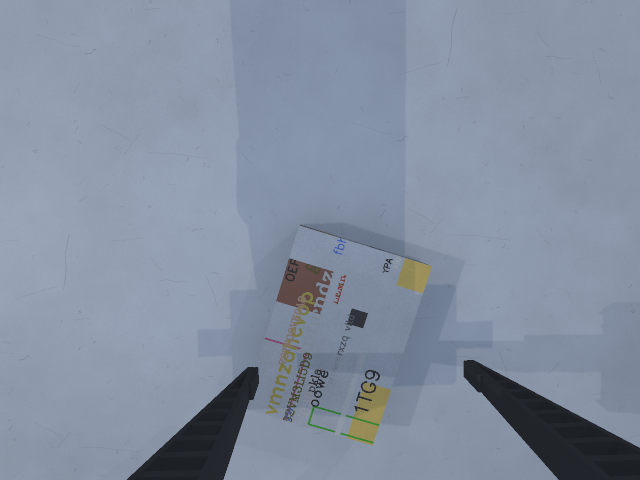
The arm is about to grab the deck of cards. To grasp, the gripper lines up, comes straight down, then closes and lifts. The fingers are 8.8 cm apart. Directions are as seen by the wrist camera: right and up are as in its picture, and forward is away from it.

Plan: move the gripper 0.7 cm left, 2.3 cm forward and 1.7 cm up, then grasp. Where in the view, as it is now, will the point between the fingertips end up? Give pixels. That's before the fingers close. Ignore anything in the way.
[341, 318]

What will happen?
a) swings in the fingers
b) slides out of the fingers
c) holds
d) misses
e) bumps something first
c

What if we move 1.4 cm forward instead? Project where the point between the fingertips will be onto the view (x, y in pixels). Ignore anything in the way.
[357, 360]

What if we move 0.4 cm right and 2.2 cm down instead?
[370, 423]

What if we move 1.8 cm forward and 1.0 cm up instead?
[356, 336]

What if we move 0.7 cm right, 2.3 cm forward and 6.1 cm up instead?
[369, 231]
